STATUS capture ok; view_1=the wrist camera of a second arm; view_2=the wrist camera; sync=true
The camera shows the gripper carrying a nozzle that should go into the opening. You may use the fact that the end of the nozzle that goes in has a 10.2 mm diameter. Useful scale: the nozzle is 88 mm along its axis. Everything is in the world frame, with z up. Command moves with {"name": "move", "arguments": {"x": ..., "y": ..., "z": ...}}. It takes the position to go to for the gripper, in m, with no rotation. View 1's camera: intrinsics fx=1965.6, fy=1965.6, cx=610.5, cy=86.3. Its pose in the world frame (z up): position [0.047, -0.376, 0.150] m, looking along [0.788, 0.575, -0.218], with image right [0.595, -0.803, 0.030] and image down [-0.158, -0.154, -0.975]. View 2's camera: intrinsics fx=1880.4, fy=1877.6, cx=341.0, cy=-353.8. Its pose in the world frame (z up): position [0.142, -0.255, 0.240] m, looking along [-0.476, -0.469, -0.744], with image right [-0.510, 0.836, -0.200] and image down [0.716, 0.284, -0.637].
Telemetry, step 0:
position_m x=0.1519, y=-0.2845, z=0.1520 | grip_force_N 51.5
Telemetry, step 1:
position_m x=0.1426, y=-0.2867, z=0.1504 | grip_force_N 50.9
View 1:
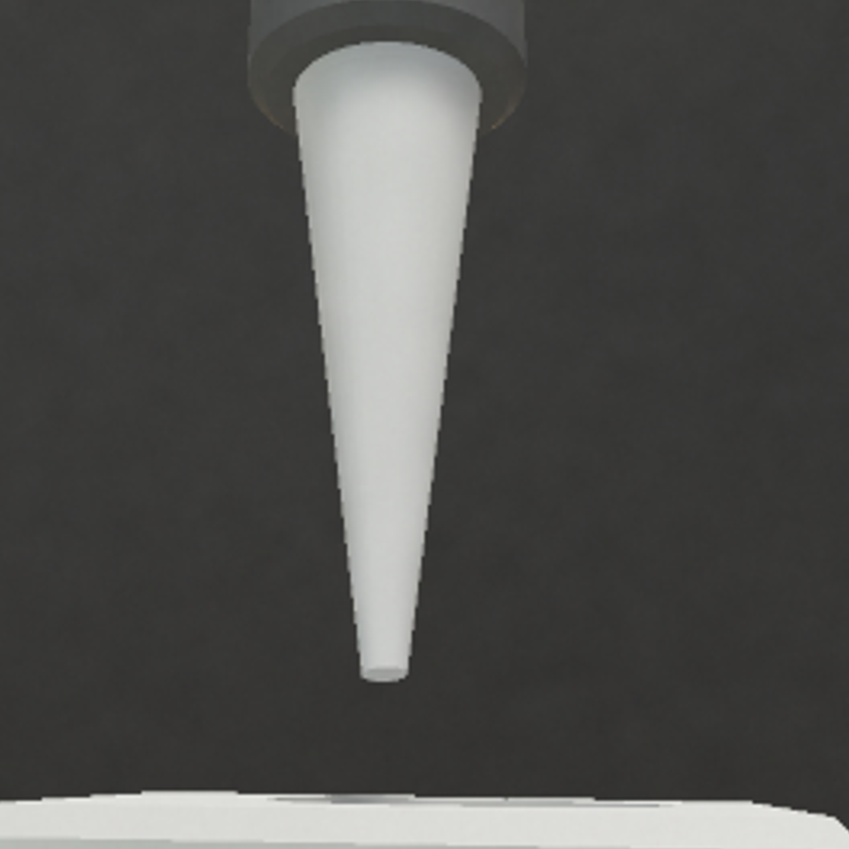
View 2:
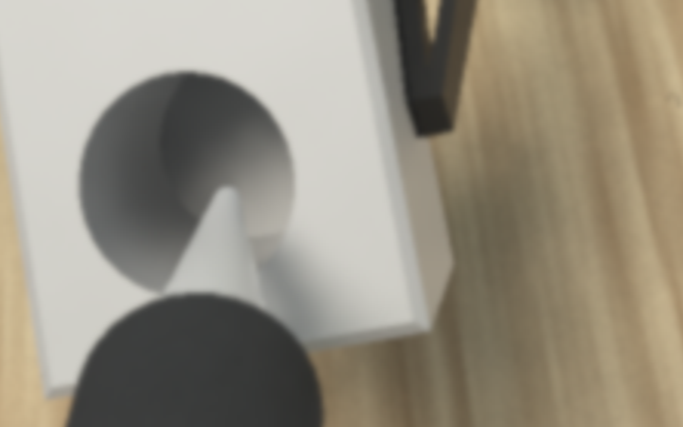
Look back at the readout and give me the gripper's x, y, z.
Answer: x=0.1426, y=-0.2867, z=0.1504
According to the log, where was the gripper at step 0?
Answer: x=0.1519, y=-0.2845, z=0.1520
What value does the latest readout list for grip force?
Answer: 50.9 N
